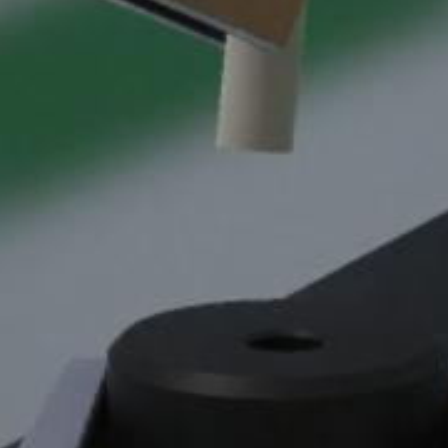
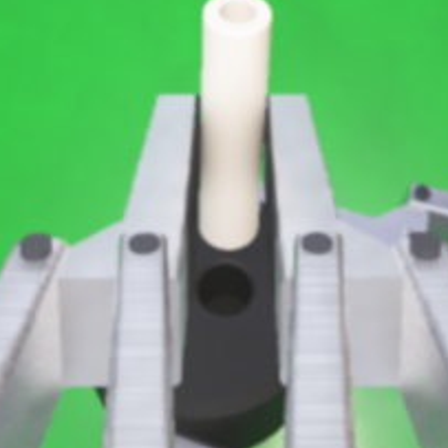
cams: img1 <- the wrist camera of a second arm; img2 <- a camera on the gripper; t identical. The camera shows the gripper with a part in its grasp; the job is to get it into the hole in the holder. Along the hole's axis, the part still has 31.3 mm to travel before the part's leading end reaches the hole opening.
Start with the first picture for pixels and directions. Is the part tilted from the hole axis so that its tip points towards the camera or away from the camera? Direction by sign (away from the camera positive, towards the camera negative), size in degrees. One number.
0

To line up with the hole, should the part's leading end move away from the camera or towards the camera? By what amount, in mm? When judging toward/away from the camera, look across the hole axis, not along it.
away, 1.7 mm

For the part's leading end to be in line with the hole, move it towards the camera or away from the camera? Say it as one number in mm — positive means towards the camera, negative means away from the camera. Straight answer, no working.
-1.7

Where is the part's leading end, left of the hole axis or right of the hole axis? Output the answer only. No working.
left

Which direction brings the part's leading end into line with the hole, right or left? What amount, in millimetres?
right, 5.0 mm

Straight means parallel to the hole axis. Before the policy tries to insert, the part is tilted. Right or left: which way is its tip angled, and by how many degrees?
Left, 5 degrees

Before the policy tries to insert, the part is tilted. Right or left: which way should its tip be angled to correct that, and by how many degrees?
Right, 5 degrees

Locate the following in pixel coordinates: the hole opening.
[285, 340]

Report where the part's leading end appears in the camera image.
[254, 148]

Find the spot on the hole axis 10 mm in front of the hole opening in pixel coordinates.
[285, 279]

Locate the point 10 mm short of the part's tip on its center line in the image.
[260, 86]

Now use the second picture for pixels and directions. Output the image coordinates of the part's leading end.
[228, 224]

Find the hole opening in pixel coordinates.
[225, 286]

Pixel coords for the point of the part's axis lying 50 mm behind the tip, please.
[236, 35]

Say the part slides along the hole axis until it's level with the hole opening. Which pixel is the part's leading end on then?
[226, 308]

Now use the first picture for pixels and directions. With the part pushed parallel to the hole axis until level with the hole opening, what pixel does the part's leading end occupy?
[254, 342]

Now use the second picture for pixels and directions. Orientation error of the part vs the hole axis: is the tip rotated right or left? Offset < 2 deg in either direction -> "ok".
ok

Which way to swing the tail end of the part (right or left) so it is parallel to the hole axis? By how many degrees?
left, 1 deg
